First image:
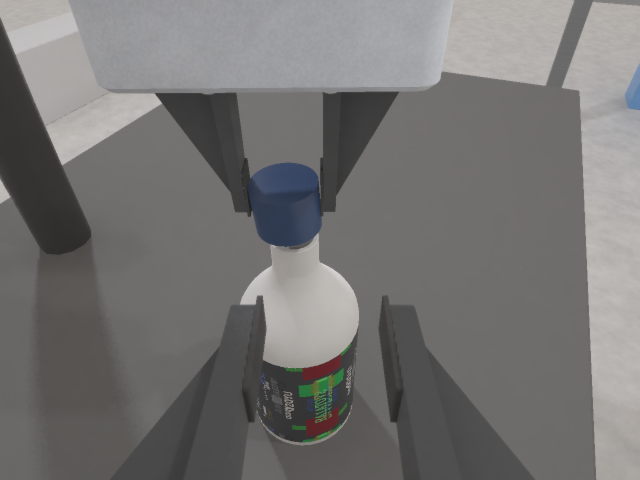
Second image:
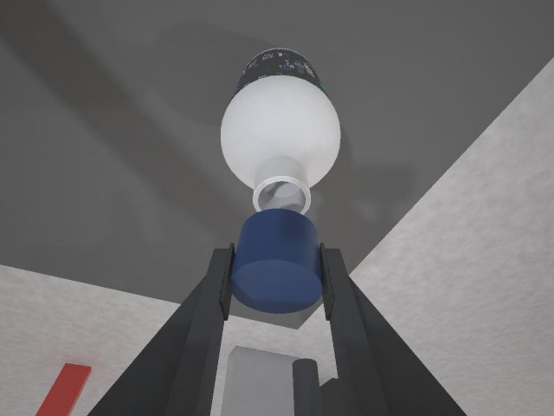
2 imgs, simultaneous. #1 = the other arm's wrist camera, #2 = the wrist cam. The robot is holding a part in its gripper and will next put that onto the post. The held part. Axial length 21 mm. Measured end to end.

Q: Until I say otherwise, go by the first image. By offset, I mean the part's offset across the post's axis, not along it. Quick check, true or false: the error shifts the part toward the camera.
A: True

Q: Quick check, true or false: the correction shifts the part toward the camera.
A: False

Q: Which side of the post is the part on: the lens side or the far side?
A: the lens side

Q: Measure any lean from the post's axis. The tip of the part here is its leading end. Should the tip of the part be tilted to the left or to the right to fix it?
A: The tip should be tilted to the left.

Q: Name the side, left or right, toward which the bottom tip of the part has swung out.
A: right

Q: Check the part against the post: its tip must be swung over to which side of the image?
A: Left

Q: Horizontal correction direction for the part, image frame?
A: right
